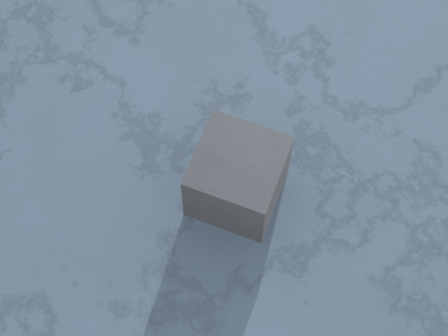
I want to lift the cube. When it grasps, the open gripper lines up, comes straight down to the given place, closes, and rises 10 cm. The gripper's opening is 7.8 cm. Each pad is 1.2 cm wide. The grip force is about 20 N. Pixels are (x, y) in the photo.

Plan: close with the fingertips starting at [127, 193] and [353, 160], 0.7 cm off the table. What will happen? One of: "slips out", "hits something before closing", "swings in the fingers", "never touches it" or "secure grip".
secure grip
